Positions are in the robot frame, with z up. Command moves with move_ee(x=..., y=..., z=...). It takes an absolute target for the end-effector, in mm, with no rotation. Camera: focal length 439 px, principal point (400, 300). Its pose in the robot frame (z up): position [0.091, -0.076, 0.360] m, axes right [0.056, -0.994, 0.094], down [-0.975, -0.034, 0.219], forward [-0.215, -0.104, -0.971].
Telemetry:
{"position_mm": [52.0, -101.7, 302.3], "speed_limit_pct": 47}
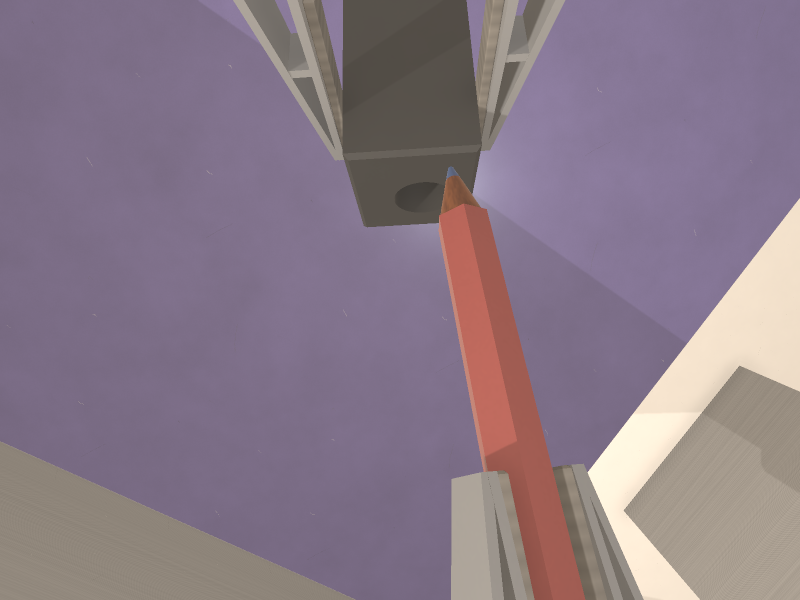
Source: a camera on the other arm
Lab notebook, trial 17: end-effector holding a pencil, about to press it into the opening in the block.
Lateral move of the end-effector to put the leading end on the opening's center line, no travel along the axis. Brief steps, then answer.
Now at [52.0, -101.7, 302.3]
Move by [-10.4, 2.4, -17.7]
x: 52.0 - 10.4 = 41.6
y: -101.7 + 2.4 = -99.3
z: 302.3 - 17.7 = 284.6
Final answer: move_ee(x=41.6, y=-99.3, z=284.6)
